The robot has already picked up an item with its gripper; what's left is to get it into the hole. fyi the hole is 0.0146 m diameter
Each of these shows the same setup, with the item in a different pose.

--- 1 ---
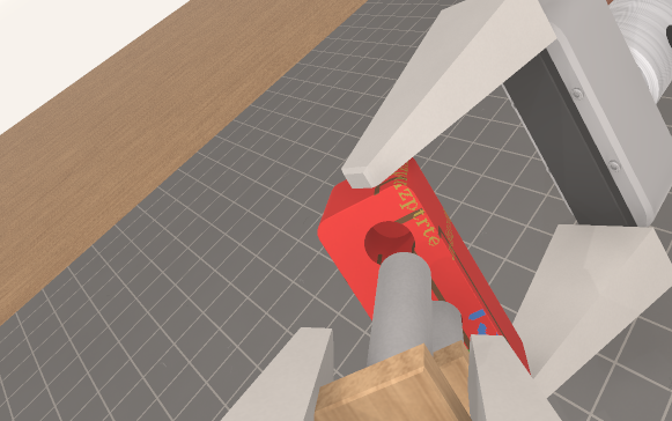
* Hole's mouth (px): [389, 244]
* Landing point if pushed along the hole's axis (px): [406, 249]
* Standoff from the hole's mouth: 12.4 mm

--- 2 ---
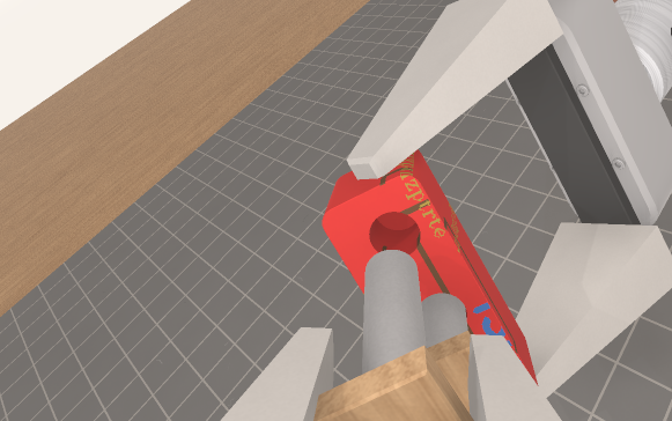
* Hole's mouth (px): [394, 235]
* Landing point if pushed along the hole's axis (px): [393, 248]
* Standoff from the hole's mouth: 12.0 mm

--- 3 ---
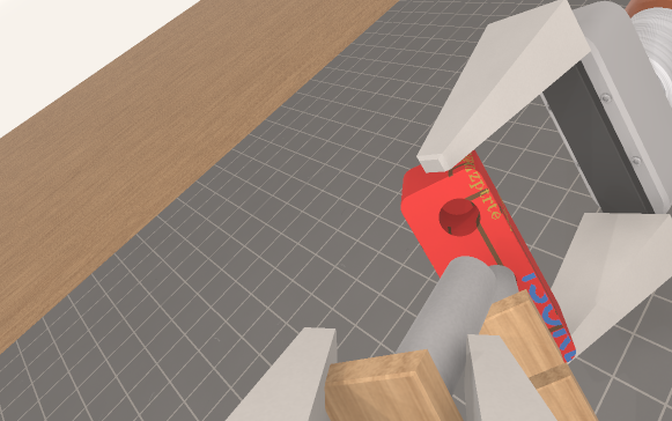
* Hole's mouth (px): [459, 217]
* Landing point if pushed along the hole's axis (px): [459, 196]
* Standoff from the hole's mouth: 49.4 mm

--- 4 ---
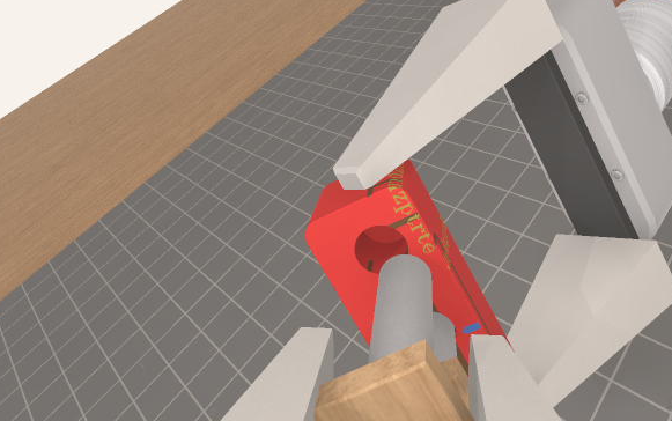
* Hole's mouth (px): [381, 250]
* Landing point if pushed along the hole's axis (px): [405, 270]
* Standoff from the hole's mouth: 3.3 mm
